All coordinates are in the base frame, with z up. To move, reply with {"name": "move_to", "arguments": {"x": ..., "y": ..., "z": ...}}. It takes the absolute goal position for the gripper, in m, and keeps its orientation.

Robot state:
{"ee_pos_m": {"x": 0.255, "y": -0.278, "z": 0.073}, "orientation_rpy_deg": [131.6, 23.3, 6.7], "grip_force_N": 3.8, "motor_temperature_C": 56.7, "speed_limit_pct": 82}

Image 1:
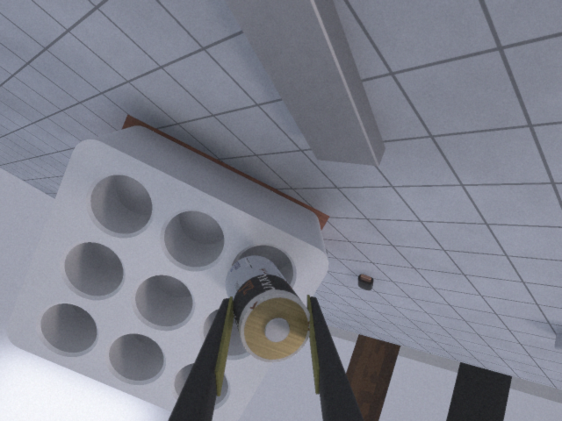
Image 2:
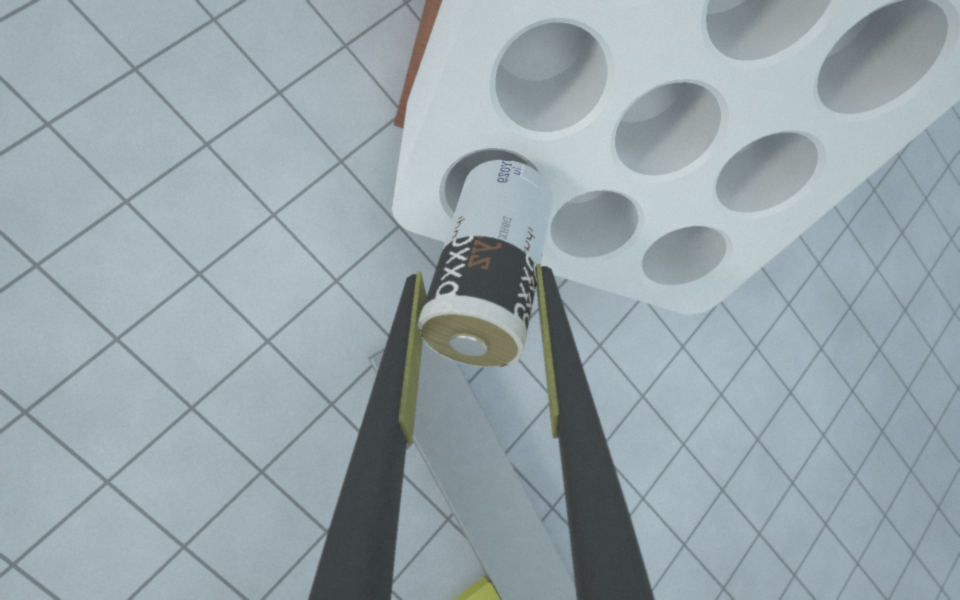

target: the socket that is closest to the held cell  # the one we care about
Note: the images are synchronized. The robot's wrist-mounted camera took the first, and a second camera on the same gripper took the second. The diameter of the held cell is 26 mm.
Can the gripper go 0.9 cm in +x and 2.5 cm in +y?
{"name": "move_to", "arguments": {"x": 0.264, "y": -0.253, "z": 0.073}}
